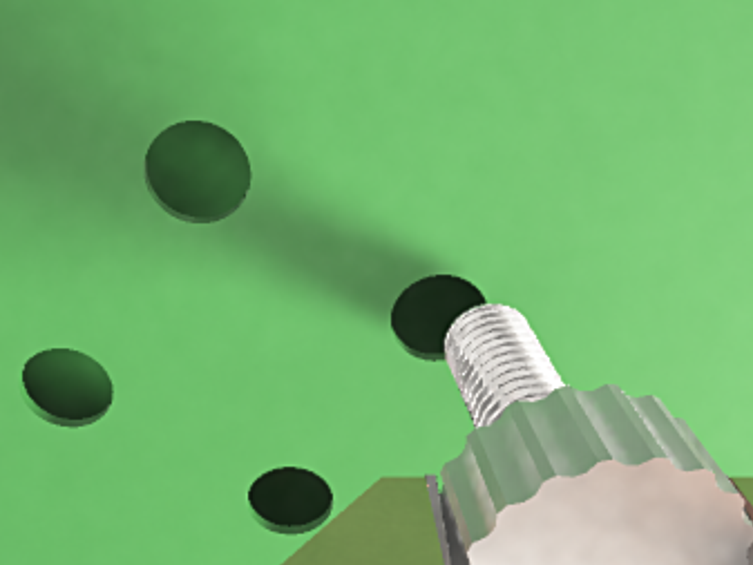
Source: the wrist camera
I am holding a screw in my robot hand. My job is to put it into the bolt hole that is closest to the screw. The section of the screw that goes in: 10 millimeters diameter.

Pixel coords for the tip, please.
(486,340)

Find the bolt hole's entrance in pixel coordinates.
(439,319)

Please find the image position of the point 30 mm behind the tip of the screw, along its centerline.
(572,513)

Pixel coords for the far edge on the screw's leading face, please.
(495,374)

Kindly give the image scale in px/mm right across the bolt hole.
8.7

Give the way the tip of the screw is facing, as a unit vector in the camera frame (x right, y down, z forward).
[-0.09, -0.53, 0.84]

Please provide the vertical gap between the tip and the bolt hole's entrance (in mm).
4.7 mm

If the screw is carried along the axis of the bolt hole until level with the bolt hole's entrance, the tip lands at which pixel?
(479,320)

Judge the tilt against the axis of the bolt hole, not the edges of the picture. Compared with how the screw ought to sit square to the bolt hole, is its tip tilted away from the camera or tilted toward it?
Toward it

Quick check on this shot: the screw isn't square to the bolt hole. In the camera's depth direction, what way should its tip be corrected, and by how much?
Away from the camera, 2°

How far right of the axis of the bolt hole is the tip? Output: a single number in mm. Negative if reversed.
4.4

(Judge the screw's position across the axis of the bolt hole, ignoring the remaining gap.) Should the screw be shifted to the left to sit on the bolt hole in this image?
Yes

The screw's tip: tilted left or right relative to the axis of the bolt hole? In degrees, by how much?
Left, 5°

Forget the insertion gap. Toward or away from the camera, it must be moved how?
Toward the camera

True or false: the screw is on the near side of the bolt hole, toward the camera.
False
